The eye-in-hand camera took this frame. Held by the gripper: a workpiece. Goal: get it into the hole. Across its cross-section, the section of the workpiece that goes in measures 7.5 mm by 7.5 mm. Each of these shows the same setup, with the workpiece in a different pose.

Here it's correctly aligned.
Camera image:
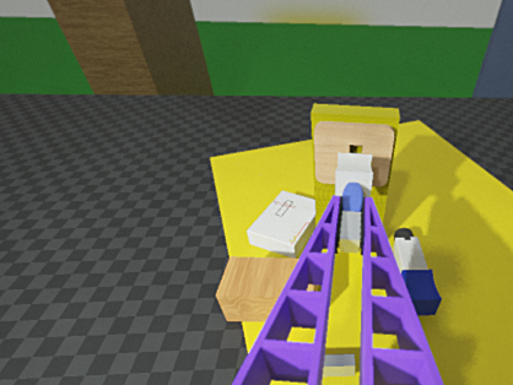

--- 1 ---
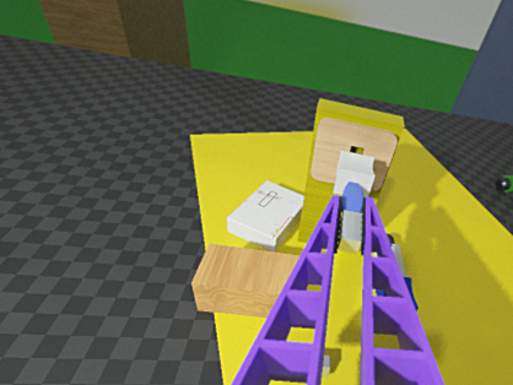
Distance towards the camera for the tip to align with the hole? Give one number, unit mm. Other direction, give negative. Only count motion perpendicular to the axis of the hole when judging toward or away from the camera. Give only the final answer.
-0.1
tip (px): (355, 158)

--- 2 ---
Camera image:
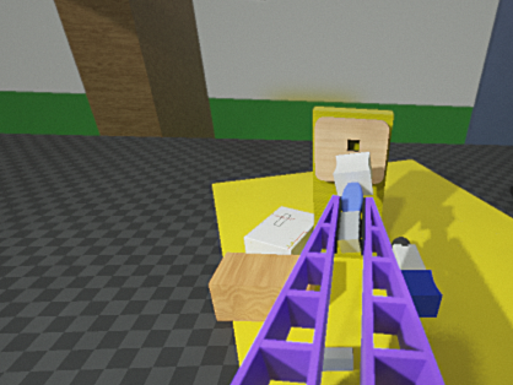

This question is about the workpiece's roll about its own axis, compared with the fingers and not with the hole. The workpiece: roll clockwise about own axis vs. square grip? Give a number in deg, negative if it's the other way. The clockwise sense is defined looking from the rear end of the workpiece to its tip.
-11.2

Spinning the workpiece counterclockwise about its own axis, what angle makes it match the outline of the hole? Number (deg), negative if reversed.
-11.2

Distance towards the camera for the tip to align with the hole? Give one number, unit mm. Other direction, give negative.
0.5
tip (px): (355, 158)

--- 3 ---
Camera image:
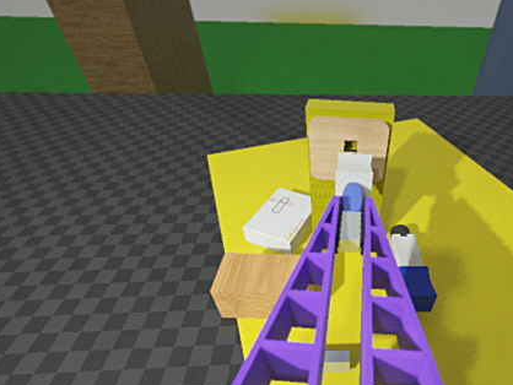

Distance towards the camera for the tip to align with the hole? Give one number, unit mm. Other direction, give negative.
2.5
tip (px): (355, 158)

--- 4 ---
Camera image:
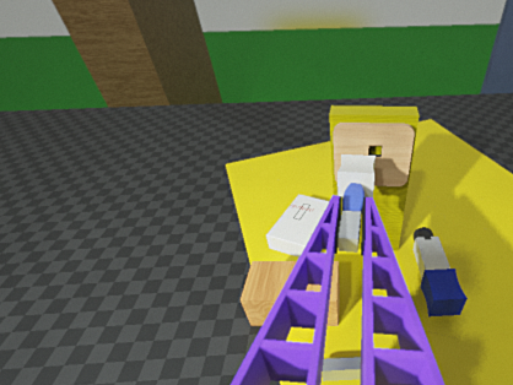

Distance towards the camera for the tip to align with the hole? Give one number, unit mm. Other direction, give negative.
1.3
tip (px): (358, 160)

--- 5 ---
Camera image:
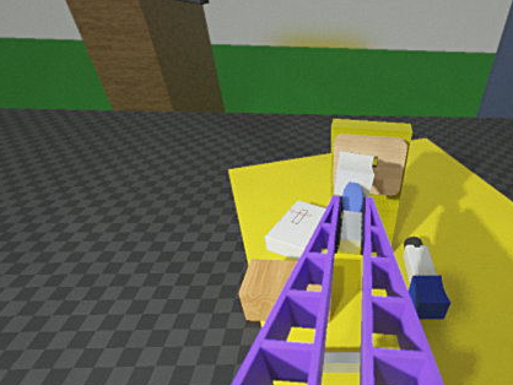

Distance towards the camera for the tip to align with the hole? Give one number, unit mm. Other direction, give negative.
-13.7
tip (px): (355, 158)

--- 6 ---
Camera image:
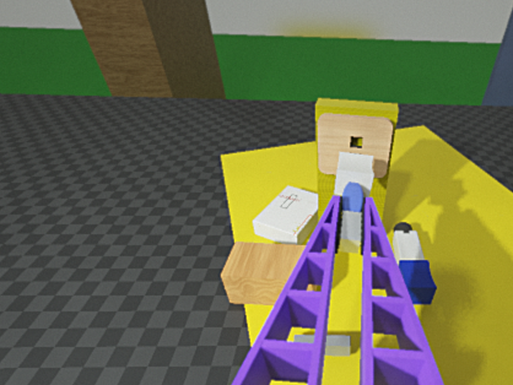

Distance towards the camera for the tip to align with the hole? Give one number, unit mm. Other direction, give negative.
-1.2
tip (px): (355, 158)

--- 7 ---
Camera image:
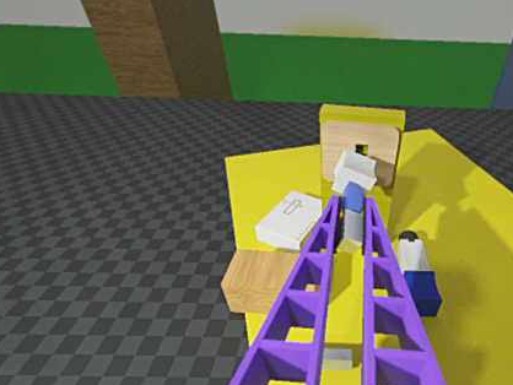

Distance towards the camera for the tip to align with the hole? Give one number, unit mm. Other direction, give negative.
-2.1
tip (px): (355, 158)
